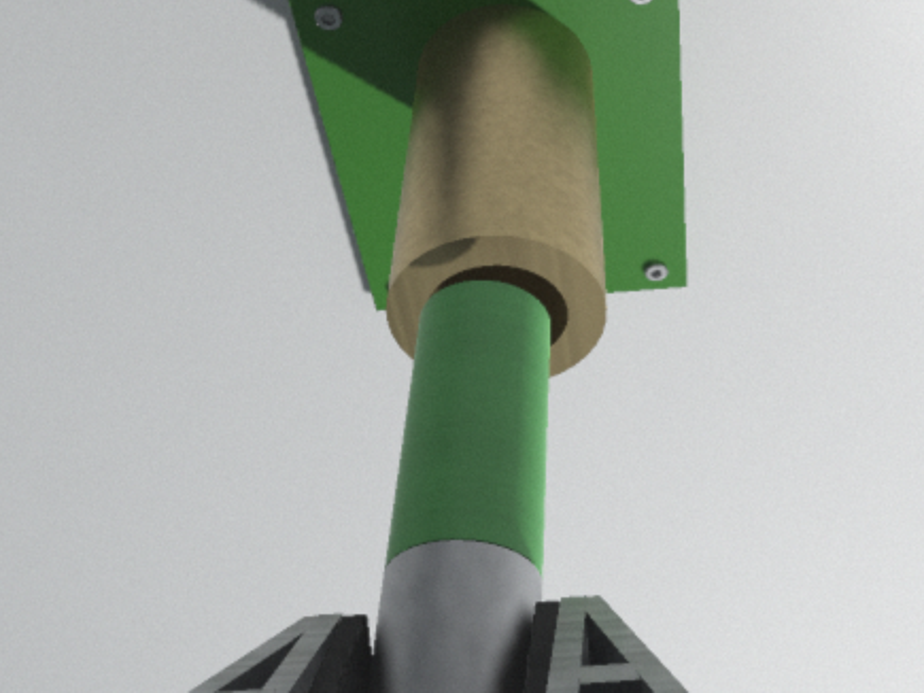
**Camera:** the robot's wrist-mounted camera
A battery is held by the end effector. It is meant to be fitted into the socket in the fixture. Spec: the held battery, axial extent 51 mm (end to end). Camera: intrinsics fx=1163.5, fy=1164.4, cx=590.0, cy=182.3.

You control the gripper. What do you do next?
Shift the battery 1.3 mm right and 9.4 mm to the far side. Then slide it straight in.
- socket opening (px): (497, 315)
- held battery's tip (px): (485, 322)
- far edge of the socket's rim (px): (494, 362)
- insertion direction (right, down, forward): [-0.03, -0.65, 0.76]
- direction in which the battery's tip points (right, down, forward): [0.00, -0.67, 0.74]
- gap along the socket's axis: 9.8 mm
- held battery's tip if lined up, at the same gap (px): (494, 378)
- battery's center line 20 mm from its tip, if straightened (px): (478, 476)
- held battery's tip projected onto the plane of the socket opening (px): (488, 260)
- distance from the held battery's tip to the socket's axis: 9.5 mm
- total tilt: 2°
